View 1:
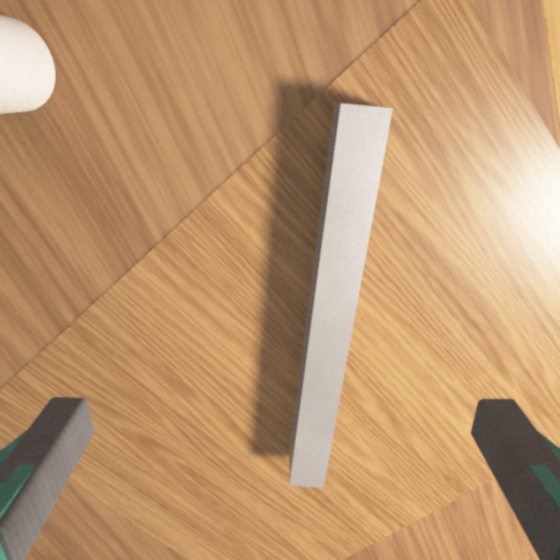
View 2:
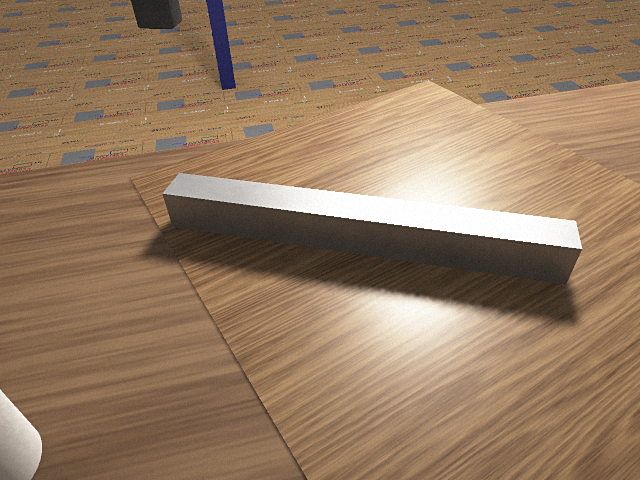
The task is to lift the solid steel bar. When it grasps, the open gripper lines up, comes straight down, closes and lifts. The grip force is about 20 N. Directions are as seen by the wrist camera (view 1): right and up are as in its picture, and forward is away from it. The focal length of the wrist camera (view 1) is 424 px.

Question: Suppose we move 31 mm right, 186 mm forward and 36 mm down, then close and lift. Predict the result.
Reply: It swings in the fingers, since they grip too far from its center of mass.

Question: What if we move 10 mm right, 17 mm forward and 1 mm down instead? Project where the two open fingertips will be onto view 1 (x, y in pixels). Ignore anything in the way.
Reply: [150, 399] and [481, 400]
